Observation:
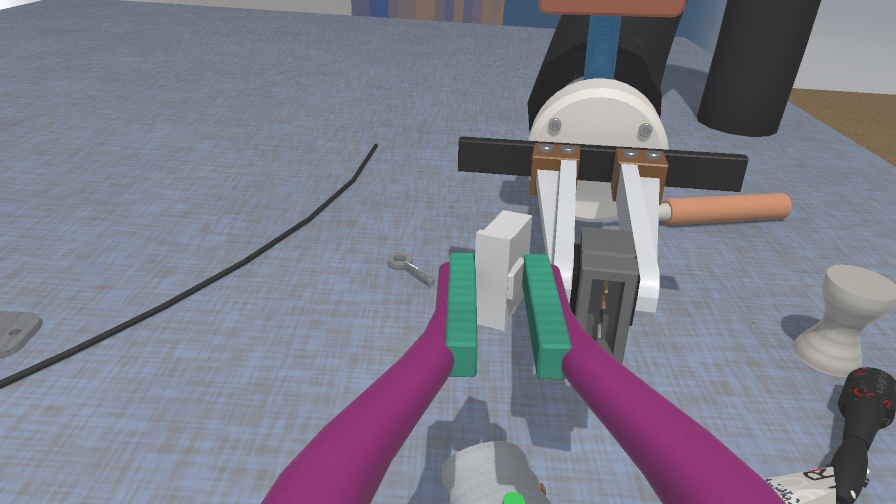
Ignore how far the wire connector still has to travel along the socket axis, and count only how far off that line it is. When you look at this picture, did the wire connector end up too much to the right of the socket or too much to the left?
left

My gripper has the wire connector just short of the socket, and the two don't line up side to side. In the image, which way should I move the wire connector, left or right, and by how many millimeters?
Right, 20.8 mm

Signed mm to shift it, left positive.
-20.8 mm

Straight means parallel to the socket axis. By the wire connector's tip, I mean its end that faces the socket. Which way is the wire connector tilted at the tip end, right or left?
Right

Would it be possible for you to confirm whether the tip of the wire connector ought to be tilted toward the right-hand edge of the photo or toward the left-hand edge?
It ought to be tilted toward the left-hand edge.

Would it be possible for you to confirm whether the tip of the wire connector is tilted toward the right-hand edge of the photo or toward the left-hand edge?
It is tilted toward the right-hand edge.

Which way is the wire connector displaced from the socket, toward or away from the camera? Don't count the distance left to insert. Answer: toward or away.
toward

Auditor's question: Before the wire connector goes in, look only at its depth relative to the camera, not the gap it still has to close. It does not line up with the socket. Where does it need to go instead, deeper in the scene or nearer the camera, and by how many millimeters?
Deeper in the scene, 16.1 mm
